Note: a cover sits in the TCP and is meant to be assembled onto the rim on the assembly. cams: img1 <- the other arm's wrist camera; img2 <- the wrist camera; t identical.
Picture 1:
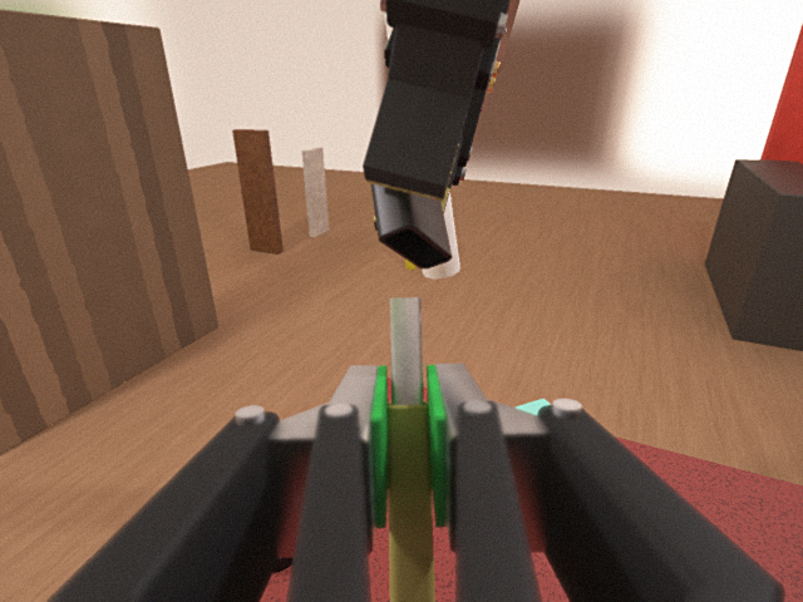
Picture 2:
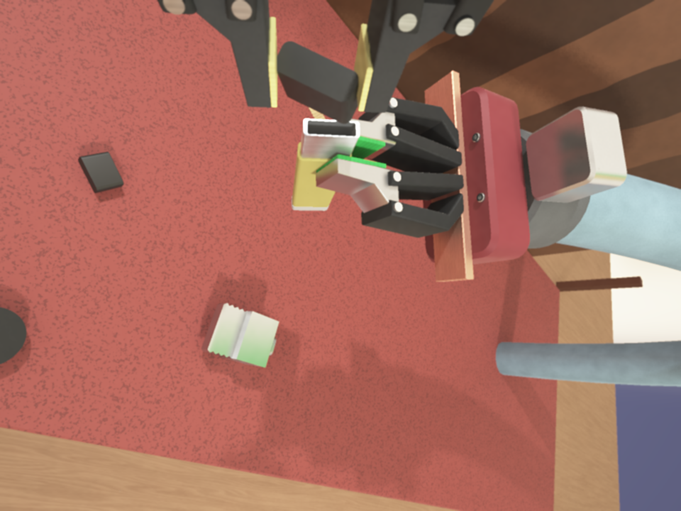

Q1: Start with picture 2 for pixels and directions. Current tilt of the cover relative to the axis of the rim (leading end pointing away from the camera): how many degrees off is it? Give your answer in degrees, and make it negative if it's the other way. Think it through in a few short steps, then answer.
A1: Leading end at (321, 98)
10 mm back along its center line: (319, 85)
If it were straight, that would be at (324, 81)
The difference has a component of 4.5 px toward the camera
At about 2.68 px/mm, that's 4.5 / 2.68 = 1.7 mm
Its tail end leans asin(1.7 / 10) = 10° that way, so its leading end points away from the camera
Final answer: 10
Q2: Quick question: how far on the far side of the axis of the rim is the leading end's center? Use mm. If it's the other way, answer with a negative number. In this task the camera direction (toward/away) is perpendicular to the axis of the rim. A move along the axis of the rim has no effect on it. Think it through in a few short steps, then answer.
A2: Picture 2: leading end at (321, 98), rim at (331, 128)
Picture 1: leading end at (417, 250), rim at (405, 305)
Let g be the gap along the axis, d the offset away from picture 2's camera, and s the offset to the right in picture 2
s ≈ -6.6 mm
In picture 2 it looks 8.9 mm out along the axis: 0.46 g + 0.88 d + 0.04 s = 8.9
In picture 1 it looks 14.6 mm out along the axis: 0.99 g + 0.04 d + 0.14 s = 14.6
Solving: g = 15.6 mm, d = 2.3 mm
Final answer: 2.3
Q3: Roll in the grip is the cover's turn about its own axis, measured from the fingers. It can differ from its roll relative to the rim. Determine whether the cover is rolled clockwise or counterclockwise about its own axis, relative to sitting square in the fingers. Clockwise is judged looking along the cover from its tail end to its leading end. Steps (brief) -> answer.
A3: Across its leading end, its midline runs from (289, 82) to (354, 113)
Square in the fingers, that would run from (285, 98) to (358, 97)
So it's rolled about 27° clockwise
Final answer: Clockwise
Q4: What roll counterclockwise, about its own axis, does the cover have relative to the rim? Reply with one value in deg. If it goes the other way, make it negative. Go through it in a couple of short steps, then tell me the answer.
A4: Across its leading end, its midline runs from (289, 82) to (354, 113)
Matched to the rim, that would run from (285, 99) to (358, 96)
So it's rolled about 28° clockwise
Final answer: -28
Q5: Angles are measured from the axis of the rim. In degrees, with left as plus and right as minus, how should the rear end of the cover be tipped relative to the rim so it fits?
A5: -9°
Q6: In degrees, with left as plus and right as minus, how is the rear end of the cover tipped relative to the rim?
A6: +9°
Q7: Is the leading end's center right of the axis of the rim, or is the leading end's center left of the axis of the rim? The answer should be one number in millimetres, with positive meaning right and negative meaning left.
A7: -6.6
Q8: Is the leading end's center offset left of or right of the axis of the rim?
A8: Left
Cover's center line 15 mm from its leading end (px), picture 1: (409, 202)
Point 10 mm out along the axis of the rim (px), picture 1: (404, 266)
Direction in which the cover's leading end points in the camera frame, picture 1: [0.14, 0.93, -0.35]
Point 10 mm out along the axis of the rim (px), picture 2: (335, 116)
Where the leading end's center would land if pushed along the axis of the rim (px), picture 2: (317, 118)
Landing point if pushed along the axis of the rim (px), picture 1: (419, 308)
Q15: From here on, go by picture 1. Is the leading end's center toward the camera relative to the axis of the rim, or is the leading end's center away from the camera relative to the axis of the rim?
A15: Away
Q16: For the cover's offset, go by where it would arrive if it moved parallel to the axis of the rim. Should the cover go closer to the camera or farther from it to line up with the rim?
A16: Closer
